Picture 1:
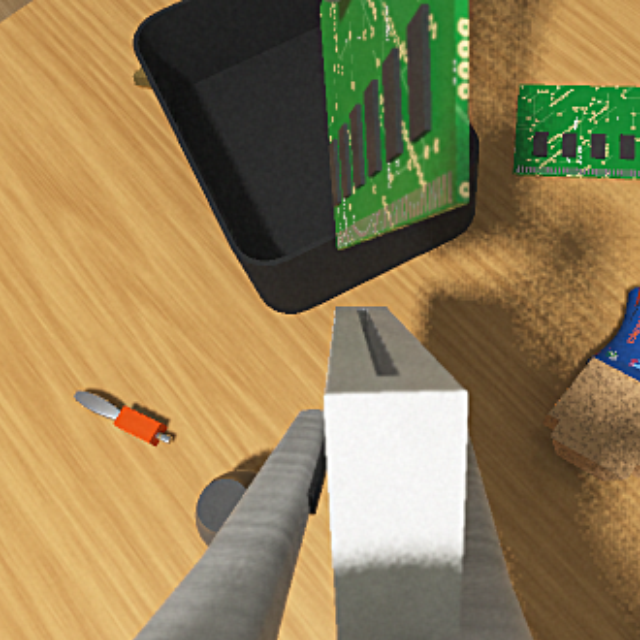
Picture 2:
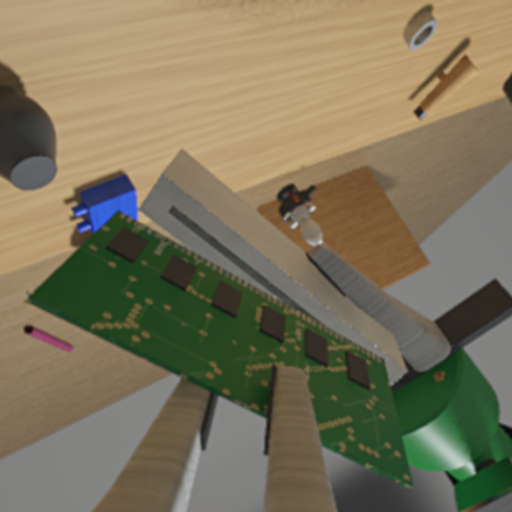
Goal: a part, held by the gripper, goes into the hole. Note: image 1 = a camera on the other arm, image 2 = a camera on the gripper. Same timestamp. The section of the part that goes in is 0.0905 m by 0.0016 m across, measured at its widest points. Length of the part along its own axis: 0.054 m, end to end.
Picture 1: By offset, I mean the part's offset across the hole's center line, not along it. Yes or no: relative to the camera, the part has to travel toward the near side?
Yes
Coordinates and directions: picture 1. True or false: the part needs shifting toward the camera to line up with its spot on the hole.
True
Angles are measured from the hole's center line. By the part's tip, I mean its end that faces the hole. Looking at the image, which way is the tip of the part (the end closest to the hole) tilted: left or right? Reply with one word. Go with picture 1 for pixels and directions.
right
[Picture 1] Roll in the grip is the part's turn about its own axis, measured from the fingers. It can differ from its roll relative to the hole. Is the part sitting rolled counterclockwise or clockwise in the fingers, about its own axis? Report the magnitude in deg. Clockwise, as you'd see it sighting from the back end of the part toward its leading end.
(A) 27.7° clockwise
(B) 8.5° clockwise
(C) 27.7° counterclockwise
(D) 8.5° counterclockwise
A
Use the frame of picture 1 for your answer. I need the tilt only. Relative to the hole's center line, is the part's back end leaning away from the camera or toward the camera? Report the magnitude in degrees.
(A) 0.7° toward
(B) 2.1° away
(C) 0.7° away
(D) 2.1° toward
B
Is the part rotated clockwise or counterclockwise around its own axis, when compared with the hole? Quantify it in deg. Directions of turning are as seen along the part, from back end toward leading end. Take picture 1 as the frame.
counterclockwise, 9.8°
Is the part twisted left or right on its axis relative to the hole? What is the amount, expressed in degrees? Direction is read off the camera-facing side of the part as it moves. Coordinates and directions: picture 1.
right, 9.8°
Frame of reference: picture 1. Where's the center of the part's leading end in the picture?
[378, 235]
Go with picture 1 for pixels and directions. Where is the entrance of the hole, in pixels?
[369, 328]
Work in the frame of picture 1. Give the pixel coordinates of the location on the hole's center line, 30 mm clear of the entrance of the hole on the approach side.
[365, 145]
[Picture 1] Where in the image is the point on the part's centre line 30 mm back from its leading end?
[369, 55]
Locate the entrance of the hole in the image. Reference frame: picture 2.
[284, 298]
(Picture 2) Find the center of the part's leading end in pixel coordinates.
[260, 292]
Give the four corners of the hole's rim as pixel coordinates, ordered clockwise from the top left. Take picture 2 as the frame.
[176, 207], [378, 367], [372, 371], [171, 214]
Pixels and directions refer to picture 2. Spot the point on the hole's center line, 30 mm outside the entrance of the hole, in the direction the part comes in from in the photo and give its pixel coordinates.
[286, 344]
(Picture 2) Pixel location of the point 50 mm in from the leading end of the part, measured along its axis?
[242, 391]
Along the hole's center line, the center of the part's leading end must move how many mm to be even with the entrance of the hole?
17 mm
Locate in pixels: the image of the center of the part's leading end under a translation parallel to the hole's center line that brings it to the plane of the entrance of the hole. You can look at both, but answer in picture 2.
[261, 270]
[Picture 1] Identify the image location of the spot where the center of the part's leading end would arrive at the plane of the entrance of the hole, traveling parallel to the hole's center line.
[380, 321]
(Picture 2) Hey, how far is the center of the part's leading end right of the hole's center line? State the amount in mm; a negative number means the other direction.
-8
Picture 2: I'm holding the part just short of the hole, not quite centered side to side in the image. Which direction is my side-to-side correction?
Rightward.
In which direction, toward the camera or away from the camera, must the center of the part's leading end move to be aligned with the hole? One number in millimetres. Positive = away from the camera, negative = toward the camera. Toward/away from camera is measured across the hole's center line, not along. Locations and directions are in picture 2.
+10
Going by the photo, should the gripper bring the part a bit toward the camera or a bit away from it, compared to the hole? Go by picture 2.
A bit away from the camera, 10 mm.
